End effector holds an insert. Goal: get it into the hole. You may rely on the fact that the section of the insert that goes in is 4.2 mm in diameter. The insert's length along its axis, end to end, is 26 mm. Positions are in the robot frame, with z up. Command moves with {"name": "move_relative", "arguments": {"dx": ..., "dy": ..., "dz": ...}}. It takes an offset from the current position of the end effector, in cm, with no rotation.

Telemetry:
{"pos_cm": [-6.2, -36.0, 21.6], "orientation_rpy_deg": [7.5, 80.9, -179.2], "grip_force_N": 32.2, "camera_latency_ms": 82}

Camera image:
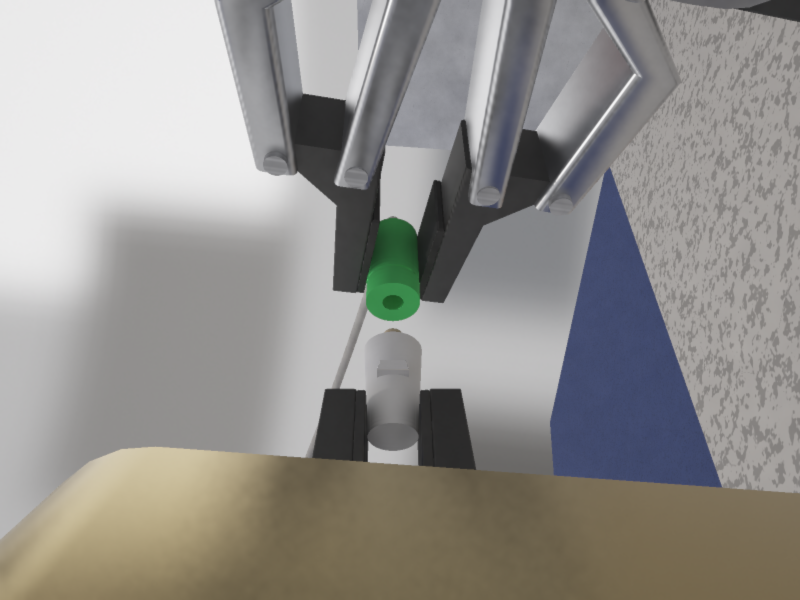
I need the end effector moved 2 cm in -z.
{"name": "move_relative", "arguments": {"dx": 0.0, "dy": 0.0, "dz": -2.0}}
